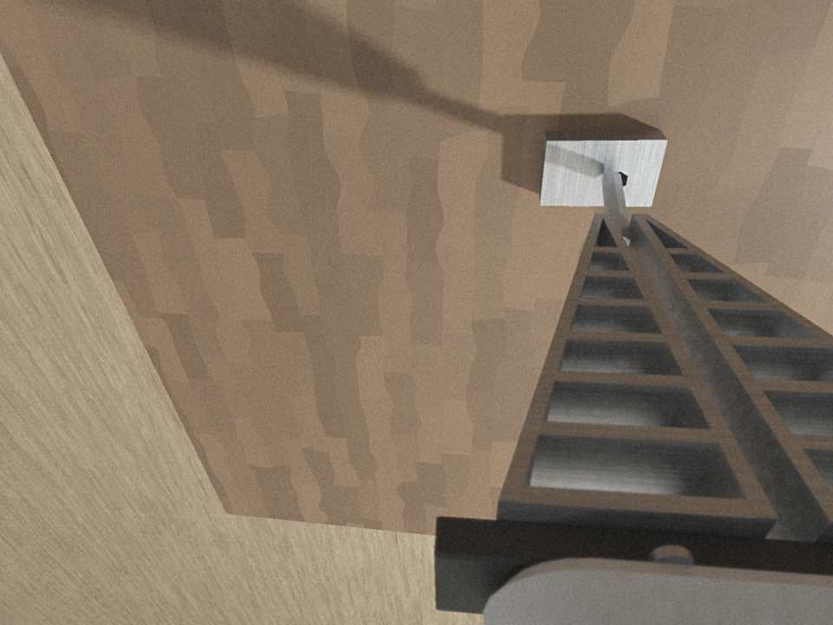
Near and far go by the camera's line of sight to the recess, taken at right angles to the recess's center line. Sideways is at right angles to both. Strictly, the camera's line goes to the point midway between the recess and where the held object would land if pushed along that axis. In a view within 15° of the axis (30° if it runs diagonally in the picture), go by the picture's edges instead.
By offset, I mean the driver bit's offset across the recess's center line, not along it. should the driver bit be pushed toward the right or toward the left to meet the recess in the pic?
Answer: toward the right
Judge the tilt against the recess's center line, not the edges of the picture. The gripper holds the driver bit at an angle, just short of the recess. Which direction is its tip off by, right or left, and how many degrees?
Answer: Right, 6 degrees
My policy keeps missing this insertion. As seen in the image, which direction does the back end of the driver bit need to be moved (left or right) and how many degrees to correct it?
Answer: Right, 6 degrees
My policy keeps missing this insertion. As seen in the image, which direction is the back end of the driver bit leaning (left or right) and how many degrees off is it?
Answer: Left, 6 degrees
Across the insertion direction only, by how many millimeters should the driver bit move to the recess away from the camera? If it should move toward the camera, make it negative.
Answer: +3.5 mm
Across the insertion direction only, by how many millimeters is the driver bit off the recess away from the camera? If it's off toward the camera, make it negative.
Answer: -3.5 mm
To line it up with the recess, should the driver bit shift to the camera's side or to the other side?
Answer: the other side
